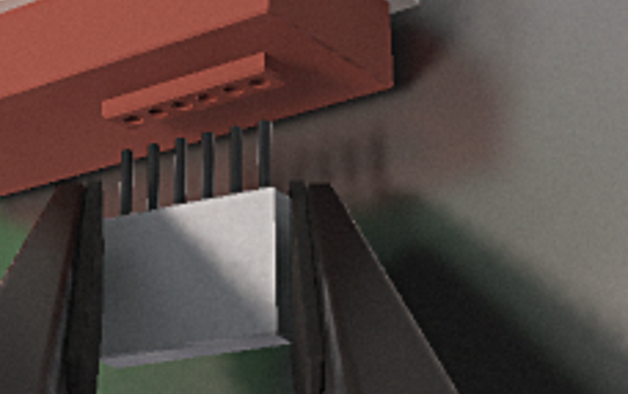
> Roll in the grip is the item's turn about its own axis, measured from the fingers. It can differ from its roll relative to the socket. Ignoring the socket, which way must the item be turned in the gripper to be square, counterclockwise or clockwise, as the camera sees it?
It must be turned clockwise in the gripper.
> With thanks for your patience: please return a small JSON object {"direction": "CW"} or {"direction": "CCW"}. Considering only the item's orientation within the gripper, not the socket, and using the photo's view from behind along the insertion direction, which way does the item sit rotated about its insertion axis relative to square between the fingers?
{"direction": "CCW"}
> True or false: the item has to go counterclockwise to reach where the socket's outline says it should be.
True.
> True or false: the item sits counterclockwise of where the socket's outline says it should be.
False.
